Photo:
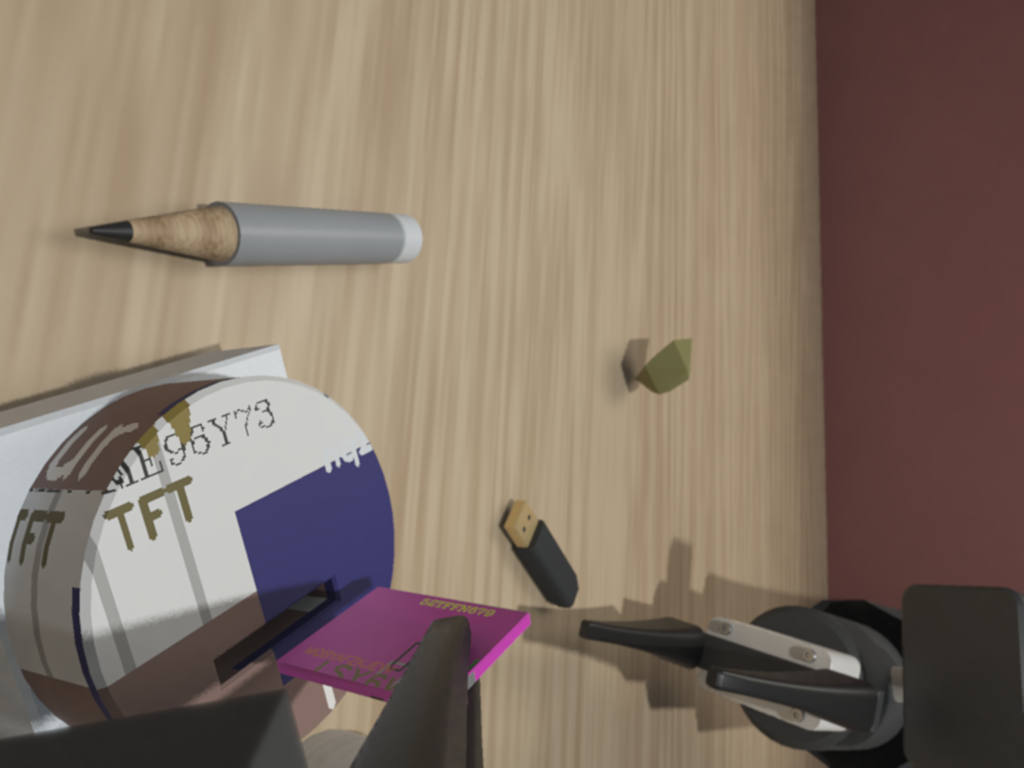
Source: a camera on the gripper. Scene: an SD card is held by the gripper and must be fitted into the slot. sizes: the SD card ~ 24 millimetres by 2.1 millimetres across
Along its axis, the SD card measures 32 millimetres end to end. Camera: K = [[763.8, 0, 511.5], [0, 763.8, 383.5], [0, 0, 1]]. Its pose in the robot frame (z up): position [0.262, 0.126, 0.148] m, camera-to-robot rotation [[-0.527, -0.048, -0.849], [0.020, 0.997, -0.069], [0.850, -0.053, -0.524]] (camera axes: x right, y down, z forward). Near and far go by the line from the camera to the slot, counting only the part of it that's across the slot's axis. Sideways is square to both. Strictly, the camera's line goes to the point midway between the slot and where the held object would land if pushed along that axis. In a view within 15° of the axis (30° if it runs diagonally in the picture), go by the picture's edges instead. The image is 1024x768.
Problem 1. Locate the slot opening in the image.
[282, 627]
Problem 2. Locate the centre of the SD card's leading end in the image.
[331, 626]
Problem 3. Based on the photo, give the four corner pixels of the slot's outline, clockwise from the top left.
[215, 660], [333, 578], [339, 599], [222, 686]
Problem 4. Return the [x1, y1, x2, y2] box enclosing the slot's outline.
[215, 578, 339, 686]
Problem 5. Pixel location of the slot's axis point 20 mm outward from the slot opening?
[372, 642]
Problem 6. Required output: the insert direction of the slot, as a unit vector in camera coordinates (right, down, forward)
[-0.85, 0.05, 0.52]
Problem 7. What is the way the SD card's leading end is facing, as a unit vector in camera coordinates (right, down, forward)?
[-0.84, 0.01, 0.53]
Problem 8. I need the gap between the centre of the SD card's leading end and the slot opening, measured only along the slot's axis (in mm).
6.9
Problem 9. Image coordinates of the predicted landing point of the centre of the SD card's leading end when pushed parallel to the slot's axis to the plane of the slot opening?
[302, 621]
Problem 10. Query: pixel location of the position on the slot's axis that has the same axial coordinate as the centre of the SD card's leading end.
[311, 632]
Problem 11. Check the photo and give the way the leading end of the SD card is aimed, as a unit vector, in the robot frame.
[-0.01, -0.04, -1.00]
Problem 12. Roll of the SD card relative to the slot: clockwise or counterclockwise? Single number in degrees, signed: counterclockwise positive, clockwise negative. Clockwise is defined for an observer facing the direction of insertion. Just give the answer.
-1
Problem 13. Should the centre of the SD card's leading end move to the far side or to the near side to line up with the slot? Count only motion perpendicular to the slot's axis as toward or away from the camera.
Near side
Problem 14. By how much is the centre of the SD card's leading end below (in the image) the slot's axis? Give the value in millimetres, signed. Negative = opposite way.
-1.4
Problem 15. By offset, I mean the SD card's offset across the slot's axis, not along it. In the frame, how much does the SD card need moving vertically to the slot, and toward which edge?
1.4 mm, toward the bottom edge
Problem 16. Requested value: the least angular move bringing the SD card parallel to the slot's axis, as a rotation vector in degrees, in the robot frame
[2, -1, 0]
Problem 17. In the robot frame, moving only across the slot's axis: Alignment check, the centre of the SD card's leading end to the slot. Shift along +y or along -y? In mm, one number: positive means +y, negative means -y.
0.0
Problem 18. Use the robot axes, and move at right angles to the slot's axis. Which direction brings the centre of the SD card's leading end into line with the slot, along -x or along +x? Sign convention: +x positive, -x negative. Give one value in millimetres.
4.4
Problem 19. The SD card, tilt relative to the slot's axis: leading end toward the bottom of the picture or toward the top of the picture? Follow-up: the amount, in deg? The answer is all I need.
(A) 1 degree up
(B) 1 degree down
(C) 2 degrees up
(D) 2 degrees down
C
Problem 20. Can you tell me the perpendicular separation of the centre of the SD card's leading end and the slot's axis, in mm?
4.4
